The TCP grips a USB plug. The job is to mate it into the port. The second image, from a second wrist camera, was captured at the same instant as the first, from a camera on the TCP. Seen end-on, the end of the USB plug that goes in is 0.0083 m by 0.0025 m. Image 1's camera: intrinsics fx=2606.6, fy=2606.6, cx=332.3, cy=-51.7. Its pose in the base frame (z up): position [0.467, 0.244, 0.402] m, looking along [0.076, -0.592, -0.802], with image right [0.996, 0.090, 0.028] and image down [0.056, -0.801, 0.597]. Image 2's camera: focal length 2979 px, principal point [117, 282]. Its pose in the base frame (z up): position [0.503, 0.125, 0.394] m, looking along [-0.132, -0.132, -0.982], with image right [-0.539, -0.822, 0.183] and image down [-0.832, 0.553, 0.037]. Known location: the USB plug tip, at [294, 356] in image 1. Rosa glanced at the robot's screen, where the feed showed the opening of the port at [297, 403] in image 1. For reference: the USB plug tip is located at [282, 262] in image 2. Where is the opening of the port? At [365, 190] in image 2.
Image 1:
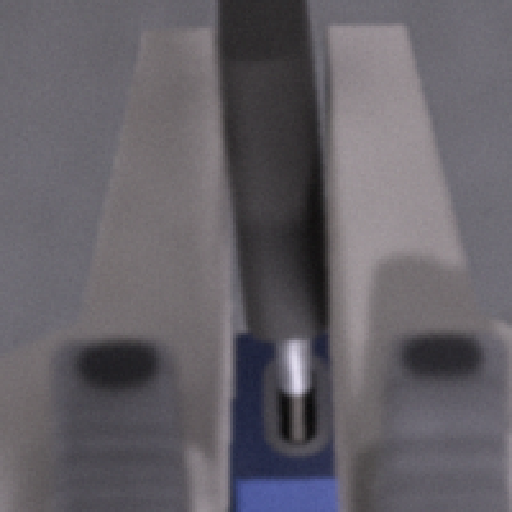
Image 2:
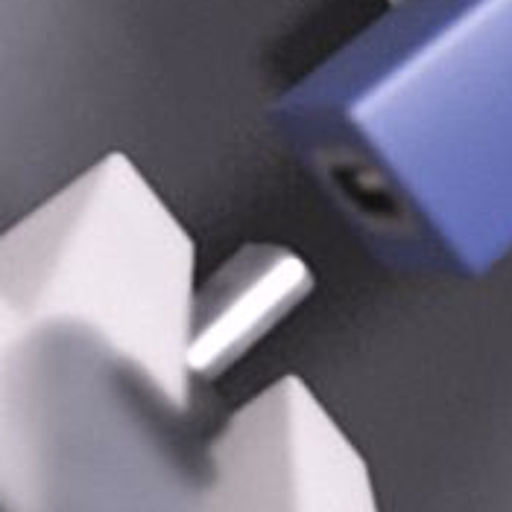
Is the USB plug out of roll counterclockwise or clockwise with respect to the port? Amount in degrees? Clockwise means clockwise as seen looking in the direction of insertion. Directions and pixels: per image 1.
0 degrees
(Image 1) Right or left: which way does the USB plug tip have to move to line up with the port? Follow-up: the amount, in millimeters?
0.2 mm right
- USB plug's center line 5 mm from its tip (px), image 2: [204, 334]
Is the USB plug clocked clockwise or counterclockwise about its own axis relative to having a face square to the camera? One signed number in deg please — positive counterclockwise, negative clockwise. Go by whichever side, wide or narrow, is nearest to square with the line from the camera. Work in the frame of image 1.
-3
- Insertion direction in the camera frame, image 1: [0.00, 0.80, 0.60]
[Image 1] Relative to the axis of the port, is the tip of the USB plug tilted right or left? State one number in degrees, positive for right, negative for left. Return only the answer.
+3
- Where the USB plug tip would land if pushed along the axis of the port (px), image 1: [295, 403]
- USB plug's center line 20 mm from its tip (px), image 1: [276, 162]
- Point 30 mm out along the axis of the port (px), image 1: [294, 110]
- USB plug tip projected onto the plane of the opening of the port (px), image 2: [367, 193]
